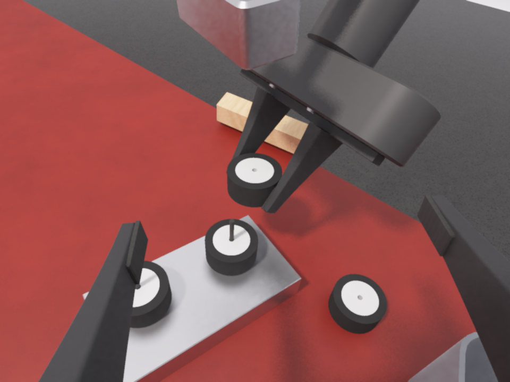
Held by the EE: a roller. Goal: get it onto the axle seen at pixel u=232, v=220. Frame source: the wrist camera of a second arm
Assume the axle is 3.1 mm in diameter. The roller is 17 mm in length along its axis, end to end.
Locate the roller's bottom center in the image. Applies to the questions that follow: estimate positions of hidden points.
[253, 189]
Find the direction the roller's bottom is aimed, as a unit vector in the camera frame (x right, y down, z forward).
[-0.04, 0.72, 0.70]
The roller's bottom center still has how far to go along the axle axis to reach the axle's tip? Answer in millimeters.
1.7 mm
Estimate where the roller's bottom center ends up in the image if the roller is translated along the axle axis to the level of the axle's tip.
[253, 190]
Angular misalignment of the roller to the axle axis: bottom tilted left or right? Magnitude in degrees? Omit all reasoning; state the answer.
Right, 2°
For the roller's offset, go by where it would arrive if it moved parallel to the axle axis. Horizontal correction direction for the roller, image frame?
left
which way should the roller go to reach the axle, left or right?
left
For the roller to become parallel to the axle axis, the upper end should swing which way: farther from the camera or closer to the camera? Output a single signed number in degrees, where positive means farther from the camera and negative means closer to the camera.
-2
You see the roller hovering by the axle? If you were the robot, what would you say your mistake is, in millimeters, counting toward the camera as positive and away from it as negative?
-27.6 mm
